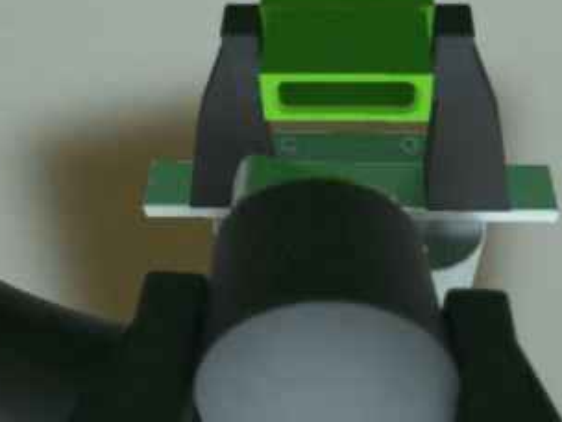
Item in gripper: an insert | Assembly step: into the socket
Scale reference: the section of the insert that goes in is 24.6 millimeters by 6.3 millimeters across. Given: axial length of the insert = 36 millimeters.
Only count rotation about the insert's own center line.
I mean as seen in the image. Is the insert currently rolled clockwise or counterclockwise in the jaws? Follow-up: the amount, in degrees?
Clockwise, 15.5°
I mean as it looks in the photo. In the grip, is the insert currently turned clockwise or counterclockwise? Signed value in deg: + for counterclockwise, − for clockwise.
-15.5
